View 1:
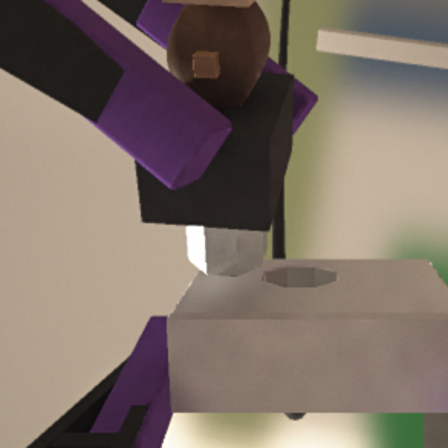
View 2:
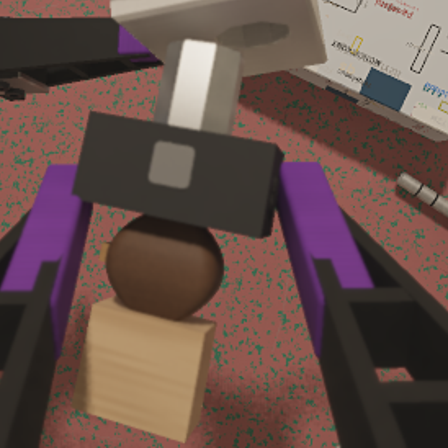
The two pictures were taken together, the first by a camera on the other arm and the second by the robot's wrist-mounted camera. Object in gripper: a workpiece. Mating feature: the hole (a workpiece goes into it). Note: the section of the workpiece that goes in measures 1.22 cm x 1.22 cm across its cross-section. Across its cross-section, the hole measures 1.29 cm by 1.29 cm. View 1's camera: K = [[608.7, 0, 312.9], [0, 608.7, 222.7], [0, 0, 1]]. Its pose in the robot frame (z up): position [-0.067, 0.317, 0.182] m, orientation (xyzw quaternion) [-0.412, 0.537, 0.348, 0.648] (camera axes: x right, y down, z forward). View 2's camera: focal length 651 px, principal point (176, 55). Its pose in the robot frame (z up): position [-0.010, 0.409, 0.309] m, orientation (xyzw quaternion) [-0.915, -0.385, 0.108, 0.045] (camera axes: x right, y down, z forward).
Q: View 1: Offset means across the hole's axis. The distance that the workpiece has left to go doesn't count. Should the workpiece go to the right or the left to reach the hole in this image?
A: The right
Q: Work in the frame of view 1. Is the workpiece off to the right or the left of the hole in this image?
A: The left
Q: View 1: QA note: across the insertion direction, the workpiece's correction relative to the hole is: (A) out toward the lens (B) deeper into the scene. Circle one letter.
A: B
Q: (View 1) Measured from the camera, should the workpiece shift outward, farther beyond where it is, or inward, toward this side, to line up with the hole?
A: Outward
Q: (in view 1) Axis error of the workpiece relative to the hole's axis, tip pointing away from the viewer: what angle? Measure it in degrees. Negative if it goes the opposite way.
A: 18
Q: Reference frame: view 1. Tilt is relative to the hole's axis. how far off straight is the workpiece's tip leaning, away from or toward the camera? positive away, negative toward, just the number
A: +18°
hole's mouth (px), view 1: (300, 275)
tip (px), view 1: (229, 256)
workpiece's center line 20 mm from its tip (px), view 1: (225, 145)
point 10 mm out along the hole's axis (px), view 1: (300, 221)
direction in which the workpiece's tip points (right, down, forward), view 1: [-0.04, 0.87, 0.49]
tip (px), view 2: (207, 50)
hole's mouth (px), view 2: (252, 36)
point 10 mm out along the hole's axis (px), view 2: (259, 89)
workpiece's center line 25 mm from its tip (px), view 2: (178, 201)
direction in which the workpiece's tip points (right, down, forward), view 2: [0.19, -0.96, 0.19]
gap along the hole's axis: 5.2 mm
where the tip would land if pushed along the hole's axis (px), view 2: (204, 21)
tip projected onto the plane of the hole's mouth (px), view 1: (230, 286)
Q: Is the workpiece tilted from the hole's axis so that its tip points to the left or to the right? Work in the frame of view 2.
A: right
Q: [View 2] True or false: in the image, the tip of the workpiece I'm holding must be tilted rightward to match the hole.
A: False
